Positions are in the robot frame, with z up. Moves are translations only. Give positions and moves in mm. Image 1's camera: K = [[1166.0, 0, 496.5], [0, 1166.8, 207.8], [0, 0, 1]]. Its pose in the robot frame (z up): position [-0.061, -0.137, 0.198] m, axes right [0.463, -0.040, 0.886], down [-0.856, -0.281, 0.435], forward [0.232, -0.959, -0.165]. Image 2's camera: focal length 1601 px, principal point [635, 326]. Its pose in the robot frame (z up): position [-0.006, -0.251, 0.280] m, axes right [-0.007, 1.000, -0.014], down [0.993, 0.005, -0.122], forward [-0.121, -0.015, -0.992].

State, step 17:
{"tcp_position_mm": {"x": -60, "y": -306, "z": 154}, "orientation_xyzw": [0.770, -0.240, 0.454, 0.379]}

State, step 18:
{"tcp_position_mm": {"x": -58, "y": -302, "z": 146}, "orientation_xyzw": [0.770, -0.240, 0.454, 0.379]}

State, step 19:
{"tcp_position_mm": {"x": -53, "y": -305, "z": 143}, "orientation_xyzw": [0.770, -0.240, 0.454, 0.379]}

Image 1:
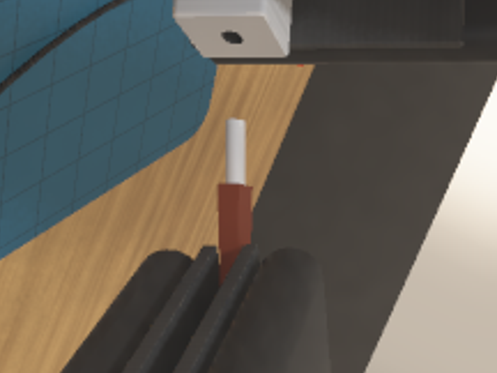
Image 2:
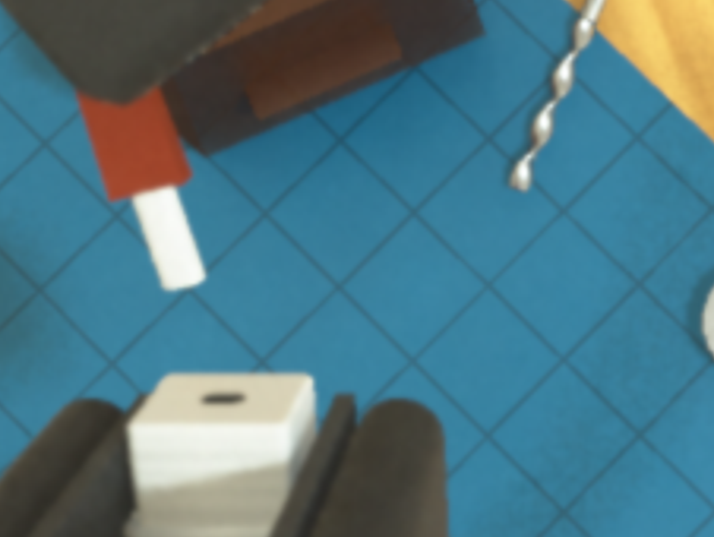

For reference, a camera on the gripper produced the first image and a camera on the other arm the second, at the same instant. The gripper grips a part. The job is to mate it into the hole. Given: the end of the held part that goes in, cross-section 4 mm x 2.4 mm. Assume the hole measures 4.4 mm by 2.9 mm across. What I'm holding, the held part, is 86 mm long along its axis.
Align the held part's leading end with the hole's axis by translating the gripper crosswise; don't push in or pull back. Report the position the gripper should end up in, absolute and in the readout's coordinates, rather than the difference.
{"x": -53, "y": -303, "z": 142}
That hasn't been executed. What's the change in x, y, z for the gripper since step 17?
{"x": 7, "y": 1, "z": -11}
